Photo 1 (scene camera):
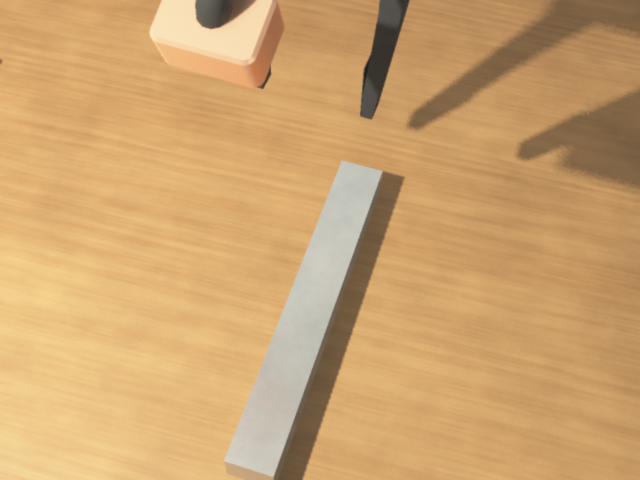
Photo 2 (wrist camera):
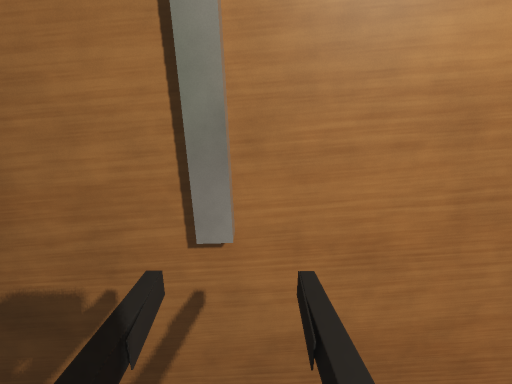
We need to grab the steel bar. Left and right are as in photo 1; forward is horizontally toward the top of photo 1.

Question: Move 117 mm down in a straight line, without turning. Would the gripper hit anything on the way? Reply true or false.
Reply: true
